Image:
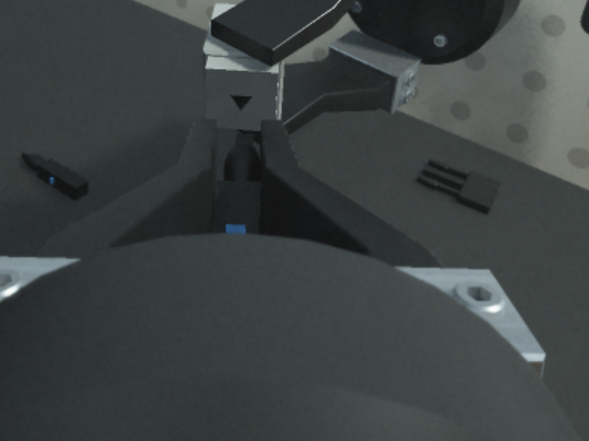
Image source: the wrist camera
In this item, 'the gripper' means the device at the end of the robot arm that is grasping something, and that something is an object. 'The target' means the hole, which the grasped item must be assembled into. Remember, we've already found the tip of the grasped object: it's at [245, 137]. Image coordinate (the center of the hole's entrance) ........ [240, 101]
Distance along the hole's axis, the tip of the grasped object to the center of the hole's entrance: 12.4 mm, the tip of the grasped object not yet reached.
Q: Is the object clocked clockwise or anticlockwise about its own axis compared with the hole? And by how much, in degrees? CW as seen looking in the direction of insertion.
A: Can't tell exactly from this view: somewhere between 2.0° clockwise and 26.0° anticlockwise. I'd look again from closer, or from another side.
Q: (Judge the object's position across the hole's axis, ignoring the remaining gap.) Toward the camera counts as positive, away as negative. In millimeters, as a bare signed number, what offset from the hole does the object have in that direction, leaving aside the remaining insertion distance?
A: -1.7
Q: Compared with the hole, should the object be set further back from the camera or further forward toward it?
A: Further forward
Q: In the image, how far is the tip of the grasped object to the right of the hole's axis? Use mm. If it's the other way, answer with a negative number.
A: +2.4
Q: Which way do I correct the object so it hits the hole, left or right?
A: left
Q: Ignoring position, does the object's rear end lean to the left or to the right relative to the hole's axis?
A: Right
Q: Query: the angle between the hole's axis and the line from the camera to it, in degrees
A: 38.1°
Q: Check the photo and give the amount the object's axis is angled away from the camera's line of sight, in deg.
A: 41.2°
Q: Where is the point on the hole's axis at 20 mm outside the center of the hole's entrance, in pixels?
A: [233, 150]
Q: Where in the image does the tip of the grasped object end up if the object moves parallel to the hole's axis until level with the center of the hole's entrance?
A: [249, 107]
